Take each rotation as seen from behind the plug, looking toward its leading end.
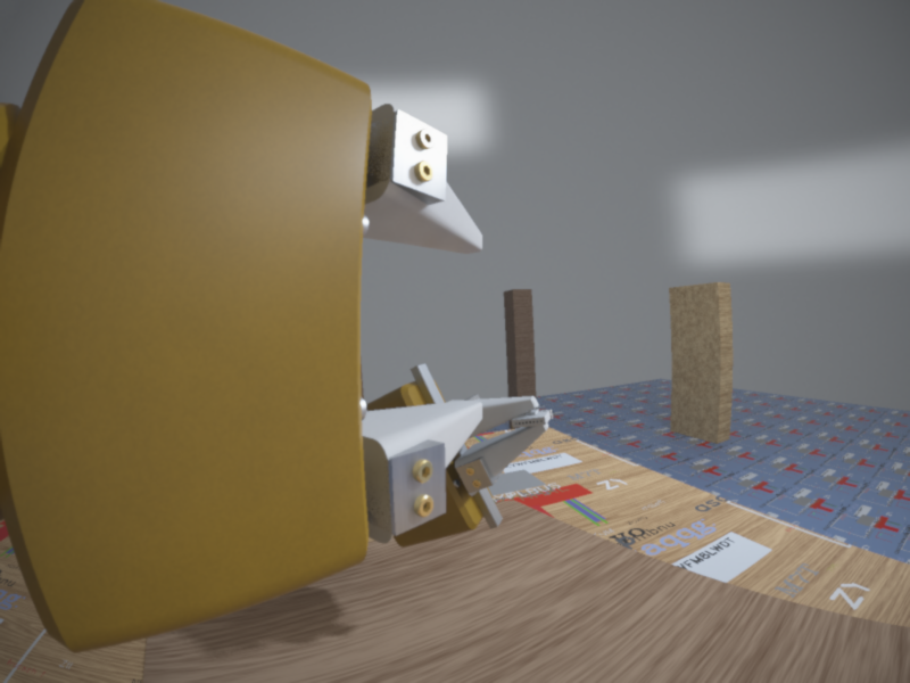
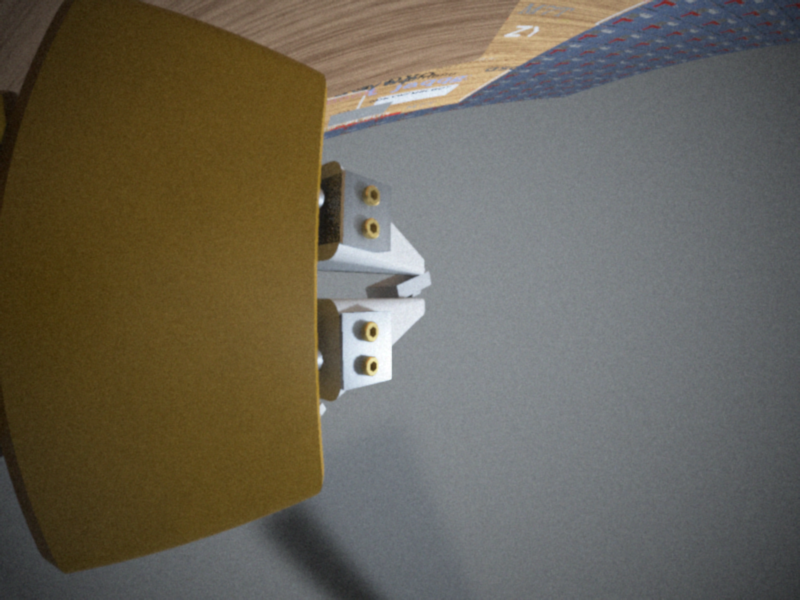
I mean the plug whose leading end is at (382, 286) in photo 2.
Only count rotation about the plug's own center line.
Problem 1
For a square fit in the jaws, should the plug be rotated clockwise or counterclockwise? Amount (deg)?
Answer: clockwise, 17°

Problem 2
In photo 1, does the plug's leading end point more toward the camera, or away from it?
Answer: toward

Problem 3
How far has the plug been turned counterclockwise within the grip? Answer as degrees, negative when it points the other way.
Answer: 17
